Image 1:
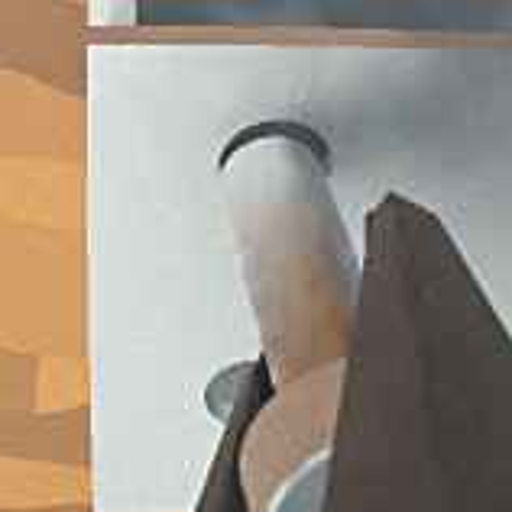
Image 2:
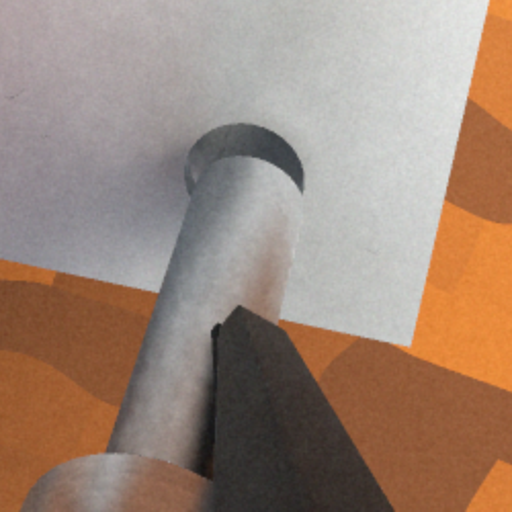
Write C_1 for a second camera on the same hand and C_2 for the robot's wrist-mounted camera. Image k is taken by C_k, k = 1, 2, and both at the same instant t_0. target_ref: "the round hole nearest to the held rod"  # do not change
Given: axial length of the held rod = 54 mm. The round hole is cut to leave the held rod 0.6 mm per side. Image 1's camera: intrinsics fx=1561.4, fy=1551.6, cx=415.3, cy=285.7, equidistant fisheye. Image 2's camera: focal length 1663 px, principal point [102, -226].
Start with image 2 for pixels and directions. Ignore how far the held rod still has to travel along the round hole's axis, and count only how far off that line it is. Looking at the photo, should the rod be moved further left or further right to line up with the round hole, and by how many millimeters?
Further left, 1 mm

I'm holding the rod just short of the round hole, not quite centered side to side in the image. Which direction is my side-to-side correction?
Leftward.

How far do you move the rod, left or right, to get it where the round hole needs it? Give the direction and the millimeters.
1 mm left

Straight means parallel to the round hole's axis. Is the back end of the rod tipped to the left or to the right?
left

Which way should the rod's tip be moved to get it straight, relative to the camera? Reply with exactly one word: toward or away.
away

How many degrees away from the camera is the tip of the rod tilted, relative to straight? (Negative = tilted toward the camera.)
-8°
